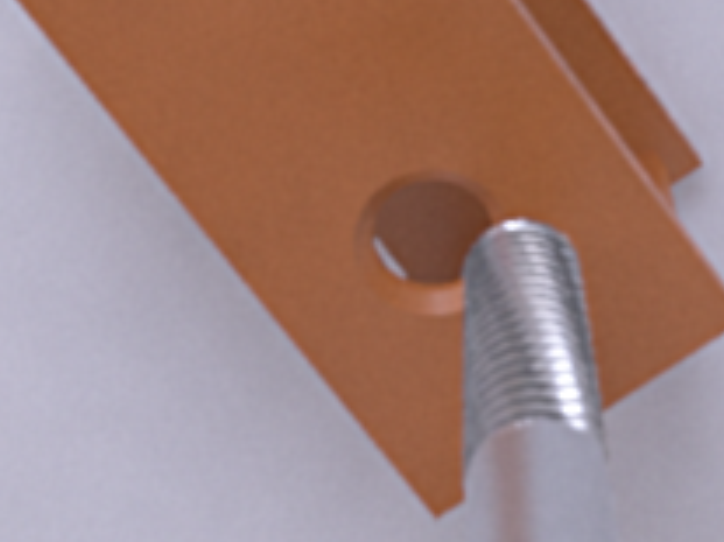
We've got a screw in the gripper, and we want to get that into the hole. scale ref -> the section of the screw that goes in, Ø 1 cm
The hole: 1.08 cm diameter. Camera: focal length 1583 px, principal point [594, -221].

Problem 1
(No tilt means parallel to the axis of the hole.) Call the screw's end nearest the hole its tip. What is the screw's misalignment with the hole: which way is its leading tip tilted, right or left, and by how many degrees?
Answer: Left, 2 degrees
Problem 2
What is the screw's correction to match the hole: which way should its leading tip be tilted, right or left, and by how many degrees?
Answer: Right, 2 degrees
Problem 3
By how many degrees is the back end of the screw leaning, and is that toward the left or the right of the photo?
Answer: 2°, toward the right.
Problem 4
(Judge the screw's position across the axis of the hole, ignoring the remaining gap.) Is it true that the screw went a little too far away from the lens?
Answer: No
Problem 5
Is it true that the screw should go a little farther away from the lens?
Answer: Yes
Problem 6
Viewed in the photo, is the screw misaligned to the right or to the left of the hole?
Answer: Right
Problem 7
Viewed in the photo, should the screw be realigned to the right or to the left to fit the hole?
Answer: Left
